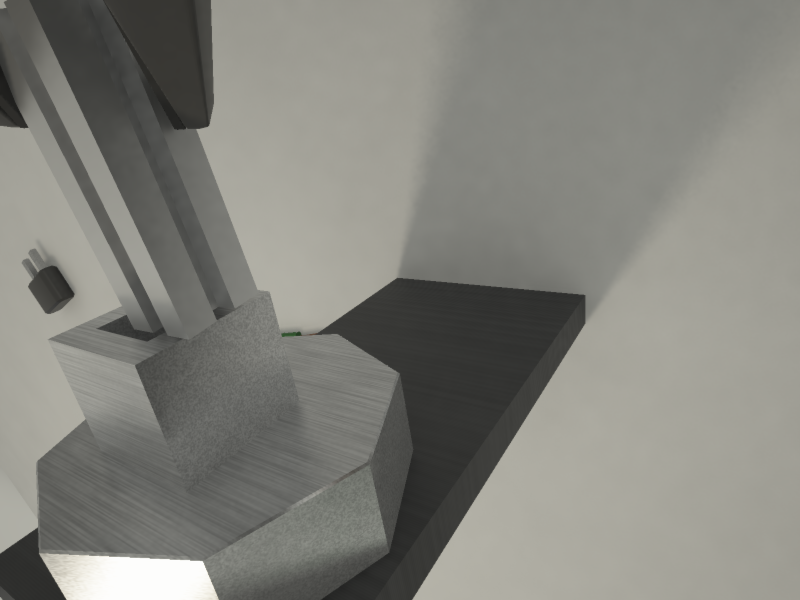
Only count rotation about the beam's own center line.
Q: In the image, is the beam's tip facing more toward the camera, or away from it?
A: Away
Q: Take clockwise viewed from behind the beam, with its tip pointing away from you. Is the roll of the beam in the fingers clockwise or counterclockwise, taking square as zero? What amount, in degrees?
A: 31° clockwise
